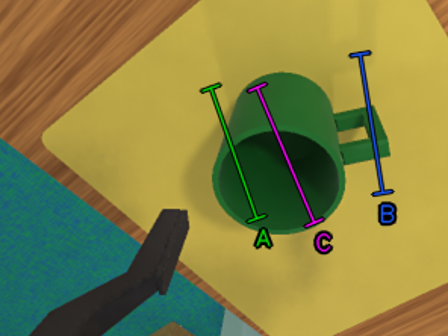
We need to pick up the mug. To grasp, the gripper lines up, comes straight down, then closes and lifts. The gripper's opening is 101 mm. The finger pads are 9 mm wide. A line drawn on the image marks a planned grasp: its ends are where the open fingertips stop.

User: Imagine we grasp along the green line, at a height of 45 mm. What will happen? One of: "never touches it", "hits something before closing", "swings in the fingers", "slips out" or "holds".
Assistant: slips out
